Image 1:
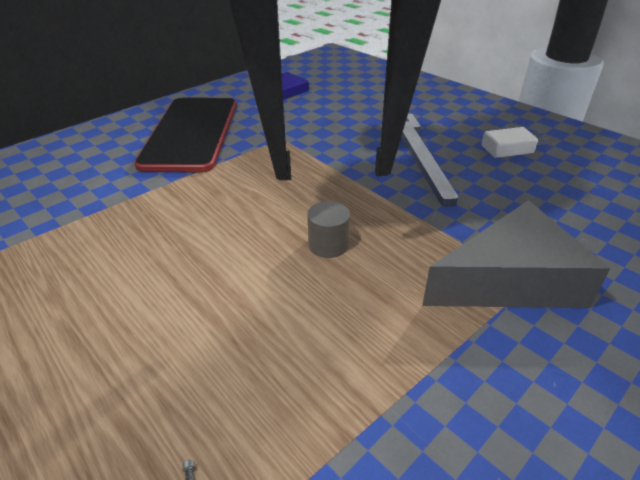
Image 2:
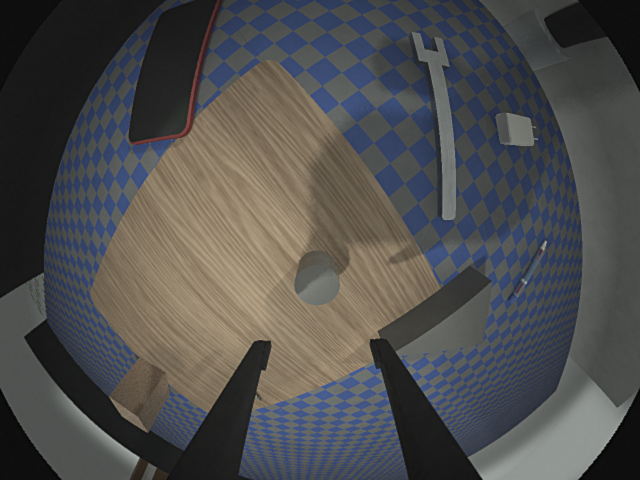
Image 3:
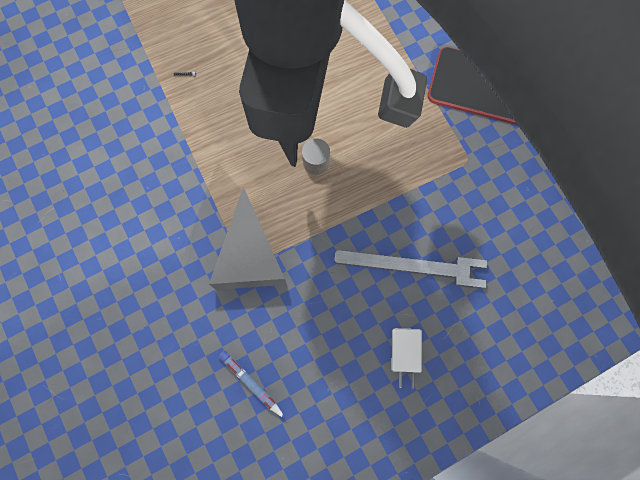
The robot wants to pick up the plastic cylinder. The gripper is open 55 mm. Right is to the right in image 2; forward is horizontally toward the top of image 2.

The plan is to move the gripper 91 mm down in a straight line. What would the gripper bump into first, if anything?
The table
